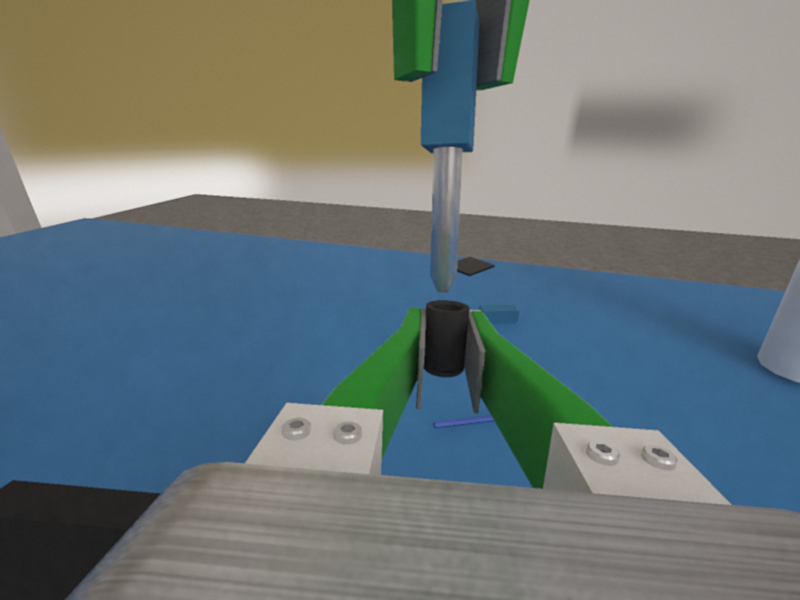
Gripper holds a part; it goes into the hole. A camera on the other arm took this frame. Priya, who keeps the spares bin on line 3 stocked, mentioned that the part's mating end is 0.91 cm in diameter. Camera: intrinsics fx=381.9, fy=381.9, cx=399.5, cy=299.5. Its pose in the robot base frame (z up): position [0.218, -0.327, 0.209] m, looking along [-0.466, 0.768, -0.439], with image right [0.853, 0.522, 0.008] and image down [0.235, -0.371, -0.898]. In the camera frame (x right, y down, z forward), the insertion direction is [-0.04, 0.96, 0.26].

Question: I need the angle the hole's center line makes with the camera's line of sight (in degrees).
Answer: 74
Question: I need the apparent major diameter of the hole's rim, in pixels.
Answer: 30
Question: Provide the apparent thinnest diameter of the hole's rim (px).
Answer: 8
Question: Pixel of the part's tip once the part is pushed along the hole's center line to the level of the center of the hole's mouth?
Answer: (441, 306)
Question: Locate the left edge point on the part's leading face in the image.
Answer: (436, 291)
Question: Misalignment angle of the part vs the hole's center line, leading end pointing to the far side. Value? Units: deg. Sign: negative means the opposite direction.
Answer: -3
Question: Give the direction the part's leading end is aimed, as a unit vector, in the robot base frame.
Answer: [0.12, -0.21, -0.97]
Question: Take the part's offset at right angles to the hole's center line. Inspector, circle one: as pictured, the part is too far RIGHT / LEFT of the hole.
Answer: Left
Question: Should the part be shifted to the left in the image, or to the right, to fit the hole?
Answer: It should be shifted to the right.
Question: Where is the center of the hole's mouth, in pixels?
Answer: (447, 305)
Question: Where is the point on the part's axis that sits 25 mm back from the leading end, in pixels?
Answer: (445, 216)
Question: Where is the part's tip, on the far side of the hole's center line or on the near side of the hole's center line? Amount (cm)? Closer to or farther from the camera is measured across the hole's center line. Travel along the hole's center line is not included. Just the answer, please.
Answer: 0.2 cm to the near side
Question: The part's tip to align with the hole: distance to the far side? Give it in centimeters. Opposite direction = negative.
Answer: +0.2
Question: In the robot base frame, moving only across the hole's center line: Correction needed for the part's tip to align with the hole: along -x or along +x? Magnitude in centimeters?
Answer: 0.1 cm +x
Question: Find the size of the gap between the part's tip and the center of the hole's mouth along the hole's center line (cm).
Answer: 0.5
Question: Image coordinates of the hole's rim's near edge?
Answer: (447, 309)
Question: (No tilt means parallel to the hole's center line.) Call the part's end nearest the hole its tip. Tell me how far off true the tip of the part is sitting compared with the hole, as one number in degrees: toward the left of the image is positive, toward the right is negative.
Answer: -2°
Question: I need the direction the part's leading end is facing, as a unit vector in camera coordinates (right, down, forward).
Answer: [-0.01, 0.98, 0.21]
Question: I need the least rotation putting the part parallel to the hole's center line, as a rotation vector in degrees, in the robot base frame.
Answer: [2, 3, 0]
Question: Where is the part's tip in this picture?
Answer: (442, 291)
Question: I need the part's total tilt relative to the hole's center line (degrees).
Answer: 3
